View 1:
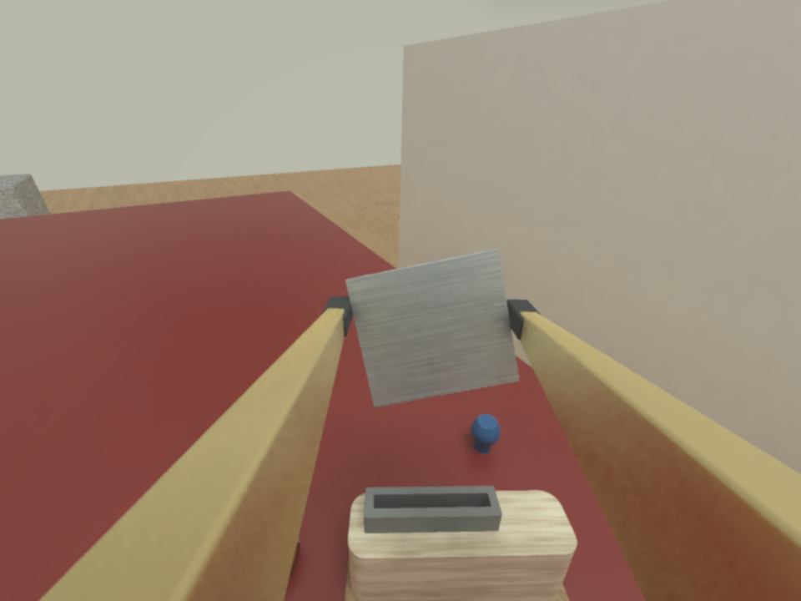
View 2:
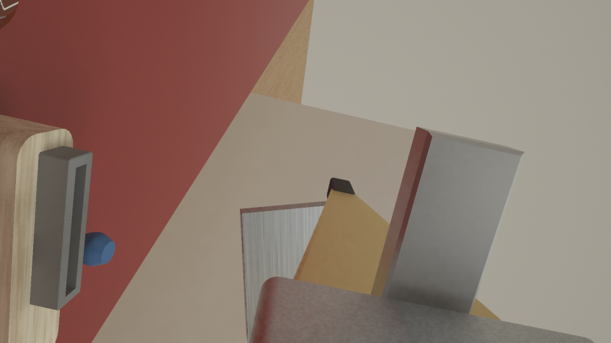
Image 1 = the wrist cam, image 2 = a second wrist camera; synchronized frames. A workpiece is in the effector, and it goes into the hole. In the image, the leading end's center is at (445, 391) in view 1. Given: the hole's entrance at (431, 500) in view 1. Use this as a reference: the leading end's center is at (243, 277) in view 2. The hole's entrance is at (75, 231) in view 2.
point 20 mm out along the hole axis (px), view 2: (125, 242)

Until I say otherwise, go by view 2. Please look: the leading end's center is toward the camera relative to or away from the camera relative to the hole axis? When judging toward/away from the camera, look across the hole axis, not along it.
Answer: toward

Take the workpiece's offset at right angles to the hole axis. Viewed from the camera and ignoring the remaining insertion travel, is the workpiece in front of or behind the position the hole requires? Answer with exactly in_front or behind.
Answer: in_front

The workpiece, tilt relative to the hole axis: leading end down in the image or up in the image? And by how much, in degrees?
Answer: down, 19°

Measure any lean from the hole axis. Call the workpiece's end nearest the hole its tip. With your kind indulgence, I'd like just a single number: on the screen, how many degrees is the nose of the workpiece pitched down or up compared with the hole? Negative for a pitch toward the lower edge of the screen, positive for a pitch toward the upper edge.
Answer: -19°
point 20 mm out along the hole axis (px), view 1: (434, 470)
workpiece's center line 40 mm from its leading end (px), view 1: (424, 284)

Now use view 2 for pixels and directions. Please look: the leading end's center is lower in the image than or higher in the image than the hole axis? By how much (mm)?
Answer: lower, 3.2 mm

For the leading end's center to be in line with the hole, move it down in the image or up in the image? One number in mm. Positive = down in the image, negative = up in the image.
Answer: -3.2
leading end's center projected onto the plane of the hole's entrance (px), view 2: (65, 238)
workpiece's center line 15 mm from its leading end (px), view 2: (282, 272)

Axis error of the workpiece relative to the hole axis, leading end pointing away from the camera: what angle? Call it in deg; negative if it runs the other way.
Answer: -10

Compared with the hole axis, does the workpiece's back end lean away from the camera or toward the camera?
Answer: away
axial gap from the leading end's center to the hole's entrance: 68.4 mm

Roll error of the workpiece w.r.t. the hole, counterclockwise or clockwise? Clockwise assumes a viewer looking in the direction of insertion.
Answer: clockwise
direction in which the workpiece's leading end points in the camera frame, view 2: [-0.97, 0.07, -0.24]
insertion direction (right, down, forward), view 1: [-0.02, 0.90, 0.43]
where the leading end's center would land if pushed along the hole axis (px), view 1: (433, 513)

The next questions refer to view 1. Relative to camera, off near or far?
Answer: Near

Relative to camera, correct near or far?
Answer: Far
